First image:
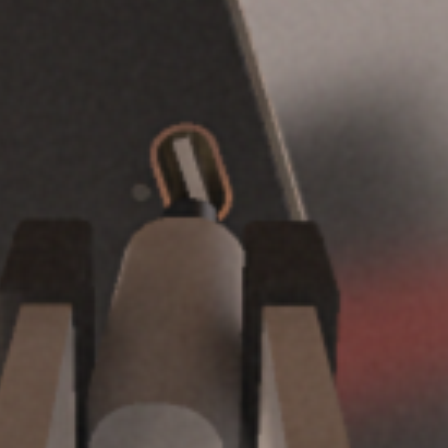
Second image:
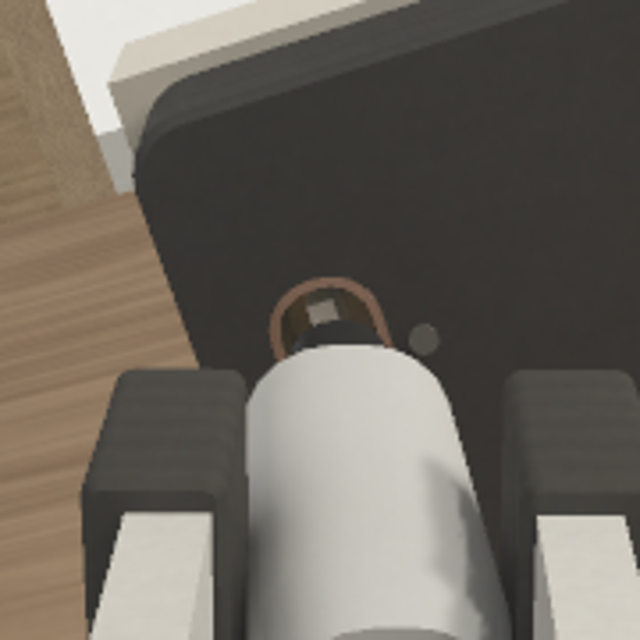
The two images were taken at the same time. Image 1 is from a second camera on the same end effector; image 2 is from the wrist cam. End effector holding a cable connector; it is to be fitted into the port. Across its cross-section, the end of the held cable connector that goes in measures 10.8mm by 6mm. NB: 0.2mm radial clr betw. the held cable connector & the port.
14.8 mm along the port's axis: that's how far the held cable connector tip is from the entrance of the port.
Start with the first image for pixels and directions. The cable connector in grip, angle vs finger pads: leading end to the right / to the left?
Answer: Right

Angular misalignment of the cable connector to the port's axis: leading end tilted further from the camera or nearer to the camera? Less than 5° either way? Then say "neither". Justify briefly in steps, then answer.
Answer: Leading end at (190, 246)
30 mm back along its center line: (169, 382)
If it were straight, that would be at (186, 378)
The difference has a component of 4.5 px further from the camera
At about 10.88 px/mm, that's 4.5 / 10.88 = 0.4 mm
Its back end leans asin(0.4 / 30) = 1° that way, so its leading end points nearer to the camera
So: neither

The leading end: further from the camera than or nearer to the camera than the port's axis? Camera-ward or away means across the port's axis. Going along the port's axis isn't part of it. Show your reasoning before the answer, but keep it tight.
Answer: The first image: leading end at (190, 246), port at (191, 176)
The second image: leading end at (339, 403), port at (339, 364)
Let g be the gap along the axis, d the offset away from the first image's camera, and s the offset to the right in the first image
s ≈ 0.1 mm
In the first image it looks 7.2 mm out along the axis: 0.31 g + 0.95 d = 7.2
In the second image it looks 2.3 mm out along the axis: 0.33 g - 0.94 d - 0.03 s = 2.3
Solving: g = 14.8 mm, d = 2.7 mm
So: Further

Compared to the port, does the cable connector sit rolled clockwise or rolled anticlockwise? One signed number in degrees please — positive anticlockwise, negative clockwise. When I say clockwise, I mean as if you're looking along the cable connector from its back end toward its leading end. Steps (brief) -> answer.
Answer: Across its leading end, its midline runs from (161, 245) to (218, 247)
Matched to the port, that would run from (162, 253) to (217, 238)
So it's rolled about 18° clockwise
So: -18

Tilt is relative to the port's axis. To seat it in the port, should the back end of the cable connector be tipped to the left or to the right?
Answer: right
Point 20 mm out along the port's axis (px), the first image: (189, 239)
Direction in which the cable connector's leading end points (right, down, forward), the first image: [0.08, -0.38, 0.92]
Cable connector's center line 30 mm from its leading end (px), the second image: (370, 610)
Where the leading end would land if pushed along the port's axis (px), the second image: (338, 326)
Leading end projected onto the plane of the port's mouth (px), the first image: (191, 199)
